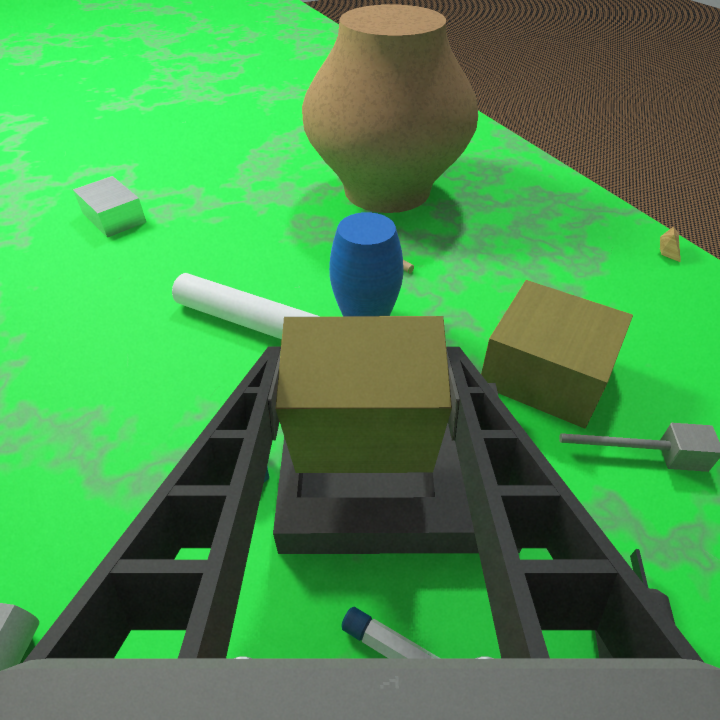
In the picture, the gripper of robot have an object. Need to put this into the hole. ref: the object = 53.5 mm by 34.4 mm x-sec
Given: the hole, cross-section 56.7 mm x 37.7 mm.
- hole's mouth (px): [365, 458]
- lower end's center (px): [364, 432]
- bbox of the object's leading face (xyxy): [295, 394, 432, 473]
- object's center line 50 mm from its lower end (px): [363, 370]
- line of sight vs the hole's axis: 34°
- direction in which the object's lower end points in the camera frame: [0.00, 0.52, 0.85]
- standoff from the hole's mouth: 19.8 mm
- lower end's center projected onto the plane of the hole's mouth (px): [364, 459]
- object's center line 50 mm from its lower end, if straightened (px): [364, 344]
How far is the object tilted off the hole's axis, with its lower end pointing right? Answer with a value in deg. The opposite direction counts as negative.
0
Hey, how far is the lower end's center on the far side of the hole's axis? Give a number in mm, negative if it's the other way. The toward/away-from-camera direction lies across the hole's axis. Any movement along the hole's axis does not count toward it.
-0.6
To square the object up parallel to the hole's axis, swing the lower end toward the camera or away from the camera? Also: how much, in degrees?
toward, 13°
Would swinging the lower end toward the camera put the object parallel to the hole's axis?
yes
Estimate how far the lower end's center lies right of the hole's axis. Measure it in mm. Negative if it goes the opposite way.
-0.6
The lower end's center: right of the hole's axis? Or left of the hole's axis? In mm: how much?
left, 0.6 mm
